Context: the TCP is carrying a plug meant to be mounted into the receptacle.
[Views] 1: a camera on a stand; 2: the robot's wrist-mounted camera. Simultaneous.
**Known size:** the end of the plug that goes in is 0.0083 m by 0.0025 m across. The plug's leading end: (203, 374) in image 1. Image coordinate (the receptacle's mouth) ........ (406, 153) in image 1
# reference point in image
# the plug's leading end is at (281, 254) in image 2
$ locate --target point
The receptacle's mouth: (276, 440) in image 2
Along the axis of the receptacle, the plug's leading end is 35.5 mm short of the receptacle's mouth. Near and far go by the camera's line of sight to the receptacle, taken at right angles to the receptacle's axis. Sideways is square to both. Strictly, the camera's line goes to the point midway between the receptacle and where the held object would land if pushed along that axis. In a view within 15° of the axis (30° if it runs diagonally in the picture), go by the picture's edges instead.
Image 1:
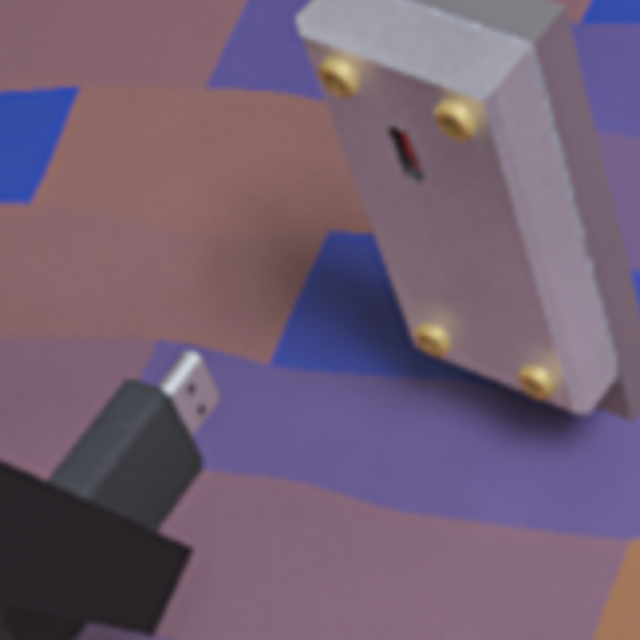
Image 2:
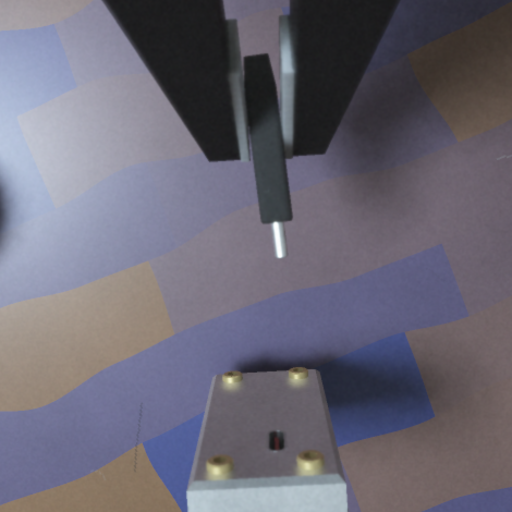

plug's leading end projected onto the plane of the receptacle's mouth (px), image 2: (293, 435)
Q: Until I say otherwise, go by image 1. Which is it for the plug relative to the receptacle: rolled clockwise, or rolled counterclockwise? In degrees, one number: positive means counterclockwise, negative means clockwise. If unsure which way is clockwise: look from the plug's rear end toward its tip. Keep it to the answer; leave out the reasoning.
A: 0
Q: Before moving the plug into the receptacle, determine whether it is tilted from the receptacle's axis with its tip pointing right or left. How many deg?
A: left, 3 deg
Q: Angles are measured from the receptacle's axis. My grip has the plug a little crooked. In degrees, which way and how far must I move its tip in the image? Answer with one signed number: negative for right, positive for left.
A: -3°
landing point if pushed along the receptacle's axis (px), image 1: (387, 158)
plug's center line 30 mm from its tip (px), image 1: (44, 583)
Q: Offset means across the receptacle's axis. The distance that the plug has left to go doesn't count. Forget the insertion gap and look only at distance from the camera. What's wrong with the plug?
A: Too far from the camera.
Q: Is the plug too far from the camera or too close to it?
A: Too far from the camera, by 3.6 mm.
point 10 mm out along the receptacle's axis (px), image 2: (273, 389)
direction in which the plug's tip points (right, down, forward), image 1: [0.44, -0.77, 0.46]
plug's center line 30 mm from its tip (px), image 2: (261, 98)
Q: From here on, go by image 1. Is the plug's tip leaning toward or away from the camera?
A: It's leaning away from the camera.
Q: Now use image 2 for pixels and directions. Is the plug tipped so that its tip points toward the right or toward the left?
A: Its tip points toward the right.
